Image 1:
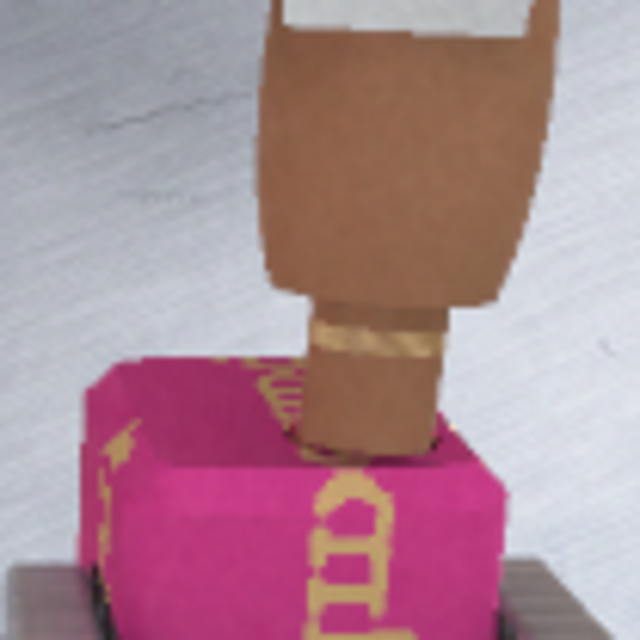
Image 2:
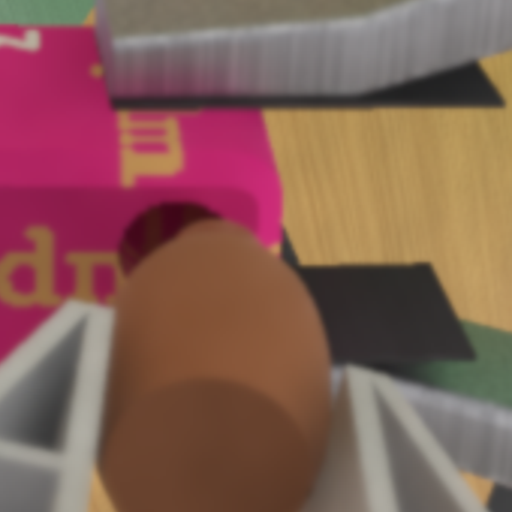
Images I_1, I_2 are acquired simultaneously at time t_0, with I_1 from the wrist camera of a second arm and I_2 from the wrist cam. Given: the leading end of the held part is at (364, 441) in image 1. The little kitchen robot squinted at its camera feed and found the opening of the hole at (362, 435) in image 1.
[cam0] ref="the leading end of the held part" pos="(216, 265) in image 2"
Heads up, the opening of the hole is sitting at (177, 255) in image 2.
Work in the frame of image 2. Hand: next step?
Swing the held part's back end 5° right and 4° away from the camera, pivoting on its leading end. Shift the held part 3.3 mm left and 1.2 mm towards the camera. Then push it straight in.

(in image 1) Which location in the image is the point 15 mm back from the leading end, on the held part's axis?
(389, 221)

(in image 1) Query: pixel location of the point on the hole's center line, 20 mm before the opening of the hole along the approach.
(385, 148)

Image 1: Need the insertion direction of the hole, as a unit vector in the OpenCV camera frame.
[0.01, 0.92, 0.39]

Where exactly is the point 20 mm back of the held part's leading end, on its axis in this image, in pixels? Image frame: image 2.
(212, 365)

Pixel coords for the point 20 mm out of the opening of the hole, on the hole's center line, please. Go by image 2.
(192, 367)

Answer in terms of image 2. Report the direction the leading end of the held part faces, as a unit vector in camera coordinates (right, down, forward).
[0.01, -0.39, 0.92]

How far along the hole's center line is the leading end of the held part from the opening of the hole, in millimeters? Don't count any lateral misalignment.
0.6 mm

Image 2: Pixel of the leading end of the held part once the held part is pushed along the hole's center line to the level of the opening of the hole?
(215, 262)

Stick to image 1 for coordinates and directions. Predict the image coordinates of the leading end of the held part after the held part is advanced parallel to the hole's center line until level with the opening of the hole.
(363, 450)

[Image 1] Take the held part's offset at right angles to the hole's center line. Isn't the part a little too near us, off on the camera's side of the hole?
Yes

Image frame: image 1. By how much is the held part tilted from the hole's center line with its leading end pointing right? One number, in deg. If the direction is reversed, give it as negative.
-2

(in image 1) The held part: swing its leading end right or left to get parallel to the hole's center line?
right

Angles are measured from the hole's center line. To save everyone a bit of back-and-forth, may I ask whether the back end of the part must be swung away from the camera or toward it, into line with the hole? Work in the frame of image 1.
Toward

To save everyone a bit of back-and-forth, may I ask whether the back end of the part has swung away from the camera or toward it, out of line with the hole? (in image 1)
Away
